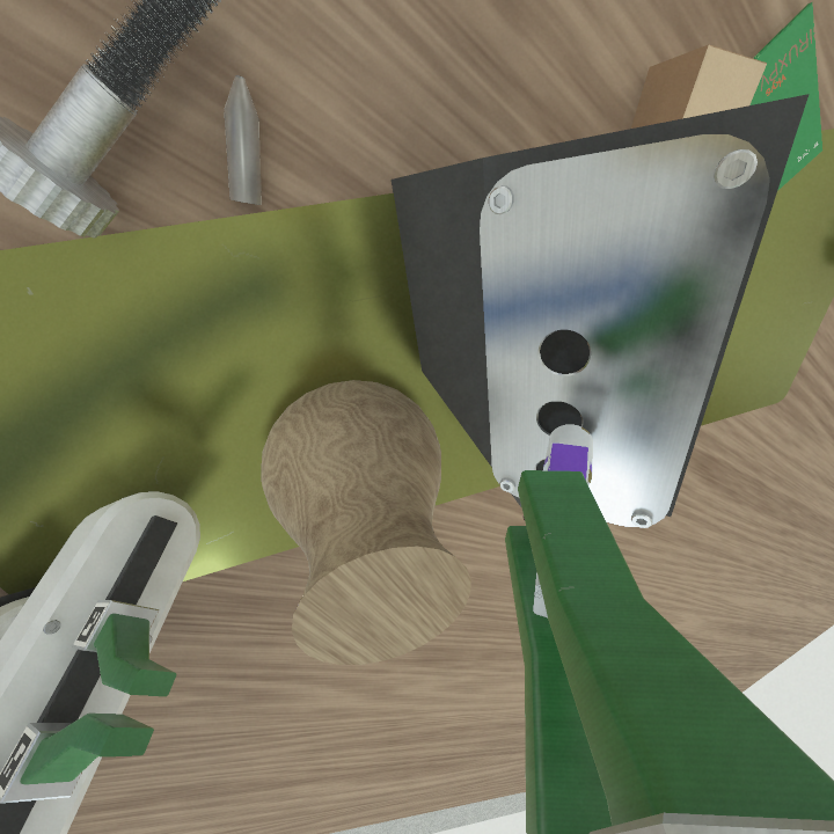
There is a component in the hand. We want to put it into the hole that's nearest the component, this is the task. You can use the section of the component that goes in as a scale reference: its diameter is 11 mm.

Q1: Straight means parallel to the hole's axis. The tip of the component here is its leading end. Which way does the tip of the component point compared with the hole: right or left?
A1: Left

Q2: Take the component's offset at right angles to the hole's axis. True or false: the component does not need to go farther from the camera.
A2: True

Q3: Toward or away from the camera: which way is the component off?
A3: Away from the camera

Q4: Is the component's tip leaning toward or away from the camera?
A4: It's leaning away from the camera.

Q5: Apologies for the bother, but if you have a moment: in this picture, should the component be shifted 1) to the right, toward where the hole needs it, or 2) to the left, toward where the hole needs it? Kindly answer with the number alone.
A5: 2

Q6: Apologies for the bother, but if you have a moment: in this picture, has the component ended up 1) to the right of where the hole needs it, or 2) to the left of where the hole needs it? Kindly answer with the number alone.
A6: 1
